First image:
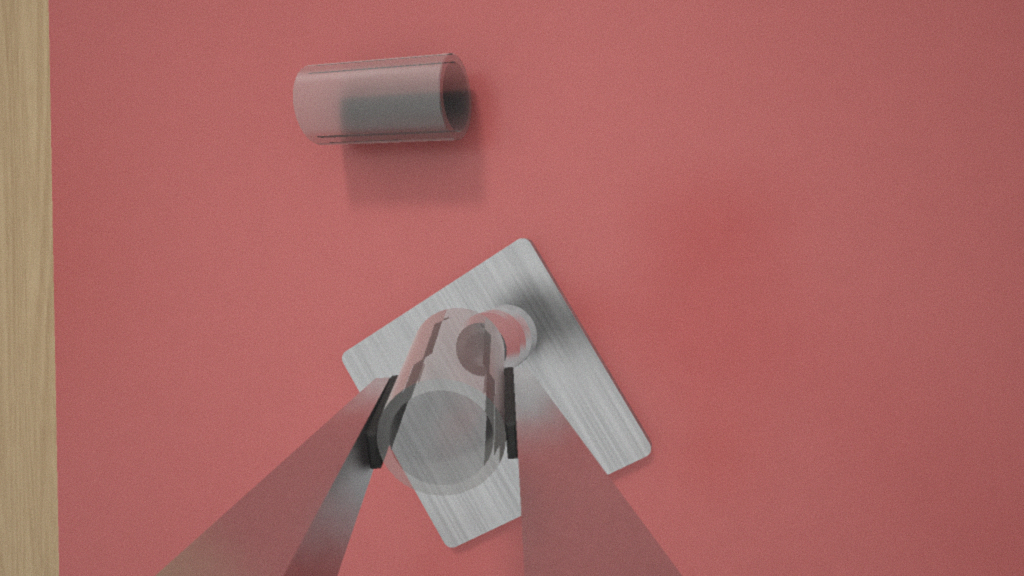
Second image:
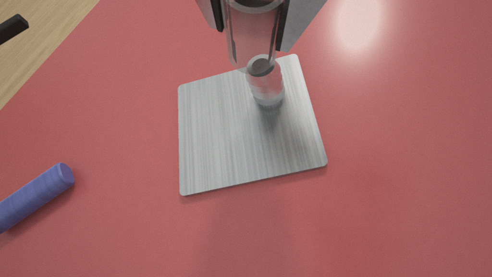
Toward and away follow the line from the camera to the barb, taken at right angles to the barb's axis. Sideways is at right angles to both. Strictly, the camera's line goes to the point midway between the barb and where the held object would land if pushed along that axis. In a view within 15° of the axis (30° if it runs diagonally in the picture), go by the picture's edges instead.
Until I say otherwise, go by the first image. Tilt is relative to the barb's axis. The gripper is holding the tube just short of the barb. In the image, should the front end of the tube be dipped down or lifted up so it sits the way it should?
down

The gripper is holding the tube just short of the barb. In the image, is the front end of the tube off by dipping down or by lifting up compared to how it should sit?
up

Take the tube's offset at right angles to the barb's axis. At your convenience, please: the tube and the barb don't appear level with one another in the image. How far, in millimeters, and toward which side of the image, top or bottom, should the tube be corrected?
Toward the bottom, 2 mm

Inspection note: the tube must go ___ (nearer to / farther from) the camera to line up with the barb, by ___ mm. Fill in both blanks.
Nearer to, 2 mm

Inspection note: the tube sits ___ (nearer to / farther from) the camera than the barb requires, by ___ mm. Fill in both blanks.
Farther from, 2 mm

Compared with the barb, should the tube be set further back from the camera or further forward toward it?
Further forward

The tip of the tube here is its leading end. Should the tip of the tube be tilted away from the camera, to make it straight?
No

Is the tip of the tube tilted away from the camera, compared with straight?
Yes
